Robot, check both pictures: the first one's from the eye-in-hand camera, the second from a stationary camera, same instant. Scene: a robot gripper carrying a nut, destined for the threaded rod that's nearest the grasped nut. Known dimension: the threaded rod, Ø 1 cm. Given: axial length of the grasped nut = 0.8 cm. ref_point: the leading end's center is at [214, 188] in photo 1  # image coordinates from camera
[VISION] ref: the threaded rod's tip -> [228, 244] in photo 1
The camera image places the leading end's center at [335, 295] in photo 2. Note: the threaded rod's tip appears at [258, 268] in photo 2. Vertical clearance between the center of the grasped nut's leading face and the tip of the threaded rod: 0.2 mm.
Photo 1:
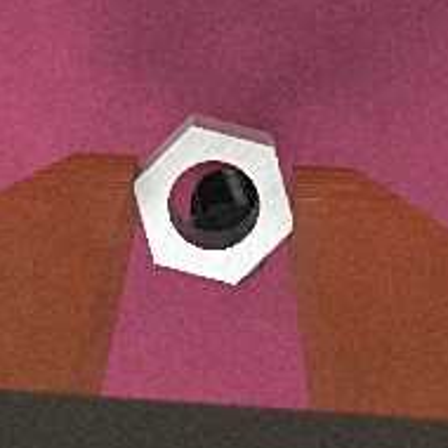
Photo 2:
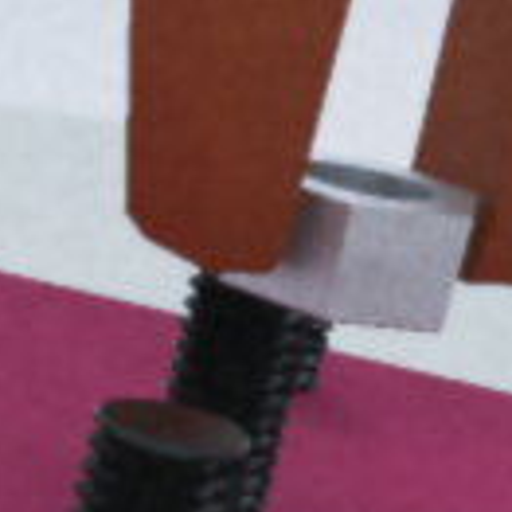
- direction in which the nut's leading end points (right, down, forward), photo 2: [-0.17, 0.91, 0.38]
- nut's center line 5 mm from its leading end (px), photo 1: [213, 198]

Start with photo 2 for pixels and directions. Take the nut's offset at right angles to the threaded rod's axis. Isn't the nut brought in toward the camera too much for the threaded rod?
Yes

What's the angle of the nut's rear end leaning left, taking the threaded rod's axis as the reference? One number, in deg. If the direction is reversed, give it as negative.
0.0
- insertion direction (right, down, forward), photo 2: [-0.17, 0.91, 0.38]
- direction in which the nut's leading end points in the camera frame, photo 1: [0.05, -0.16, 0.99]
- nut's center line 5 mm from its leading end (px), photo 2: [352, 228]

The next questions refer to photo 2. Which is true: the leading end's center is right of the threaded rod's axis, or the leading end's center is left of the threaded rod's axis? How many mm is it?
right, 5.8 mm

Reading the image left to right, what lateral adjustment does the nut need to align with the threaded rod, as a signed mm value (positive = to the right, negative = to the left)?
-5.8 mm
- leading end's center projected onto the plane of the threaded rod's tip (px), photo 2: [334, 297]
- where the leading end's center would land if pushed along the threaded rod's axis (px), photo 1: [214, 188]
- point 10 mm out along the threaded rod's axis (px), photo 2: [291, 135]
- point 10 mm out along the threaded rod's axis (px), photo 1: [229, 268]

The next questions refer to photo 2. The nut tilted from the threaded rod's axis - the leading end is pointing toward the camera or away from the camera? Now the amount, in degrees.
0.0°
